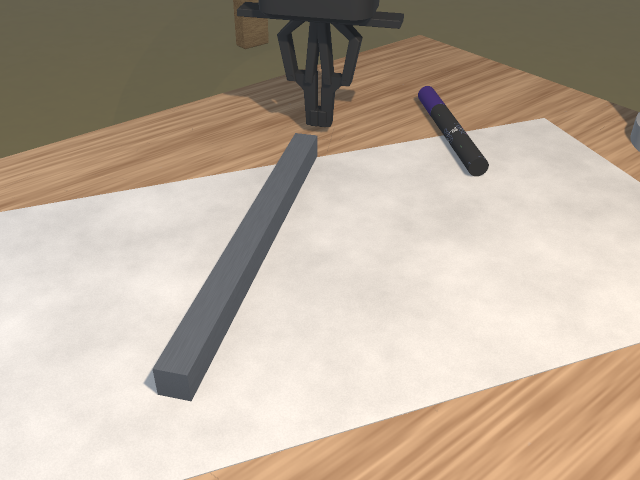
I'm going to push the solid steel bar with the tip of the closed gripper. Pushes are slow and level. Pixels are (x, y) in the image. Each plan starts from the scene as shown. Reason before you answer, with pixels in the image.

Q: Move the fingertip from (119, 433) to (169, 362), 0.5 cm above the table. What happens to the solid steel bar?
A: Center of mass: (255, 235)
The line of the push goes through the center of mass.
That leaves almost no lever to turn it.
Answer: It slides along with almost no turn.

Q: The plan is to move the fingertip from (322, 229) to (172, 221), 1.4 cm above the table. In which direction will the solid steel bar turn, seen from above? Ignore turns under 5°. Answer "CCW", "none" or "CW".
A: Center of mass: (255, 235)
Looking along the push, its line passes 0.5 cm right of the center of mass.
Pushing on the right turns it counterclockwise.
Answer: CCW

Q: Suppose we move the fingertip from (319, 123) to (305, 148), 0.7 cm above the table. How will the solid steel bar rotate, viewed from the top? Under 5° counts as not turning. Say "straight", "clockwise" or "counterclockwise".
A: Center of mass: (255, 235)
The line of the push goes through the center of mass.
That leaves almost no lever to turn it.
Answer: straight
